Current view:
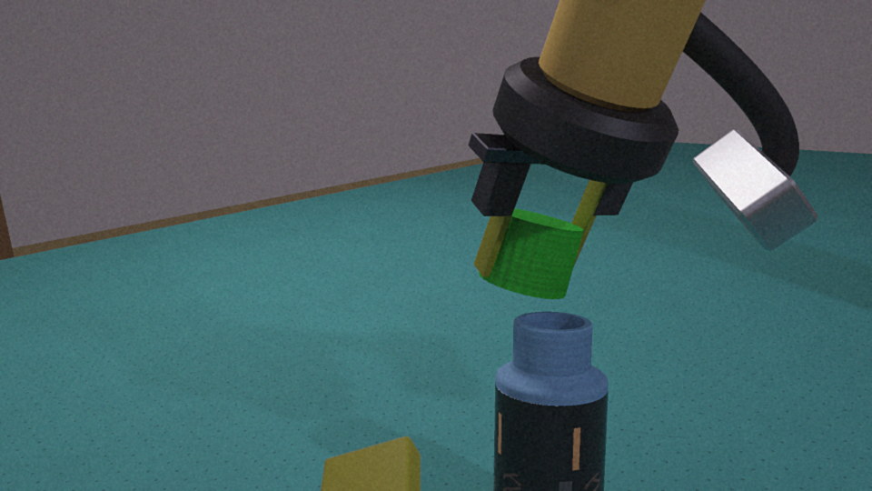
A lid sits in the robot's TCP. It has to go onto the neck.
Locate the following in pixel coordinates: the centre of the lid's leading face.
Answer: (521, 284)
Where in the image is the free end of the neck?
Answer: (552, 320)
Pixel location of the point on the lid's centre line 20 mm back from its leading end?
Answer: (533, 240)
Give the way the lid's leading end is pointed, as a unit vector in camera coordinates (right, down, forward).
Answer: [-0.23, 0.96, 0.19]
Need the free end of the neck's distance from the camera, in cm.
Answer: 29.5 cm
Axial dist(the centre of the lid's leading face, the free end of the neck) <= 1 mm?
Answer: no
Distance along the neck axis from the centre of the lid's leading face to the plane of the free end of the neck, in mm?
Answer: 11.4 mm
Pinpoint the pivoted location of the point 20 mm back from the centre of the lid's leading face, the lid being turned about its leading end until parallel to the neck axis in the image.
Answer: (522, 239)
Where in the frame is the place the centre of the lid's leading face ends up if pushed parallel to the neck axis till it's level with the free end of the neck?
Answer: (521, 309)
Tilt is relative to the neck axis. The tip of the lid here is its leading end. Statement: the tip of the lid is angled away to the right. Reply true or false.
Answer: false
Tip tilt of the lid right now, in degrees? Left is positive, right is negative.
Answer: +13°
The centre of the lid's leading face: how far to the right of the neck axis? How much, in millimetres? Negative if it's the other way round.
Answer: -13.5
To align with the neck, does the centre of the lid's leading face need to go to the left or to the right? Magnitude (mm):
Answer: 13.5 mm right
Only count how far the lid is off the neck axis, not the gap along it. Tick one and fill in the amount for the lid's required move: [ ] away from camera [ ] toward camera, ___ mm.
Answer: Toward camera, 17.4 mm
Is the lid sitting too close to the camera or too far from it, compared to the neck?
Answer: Too far
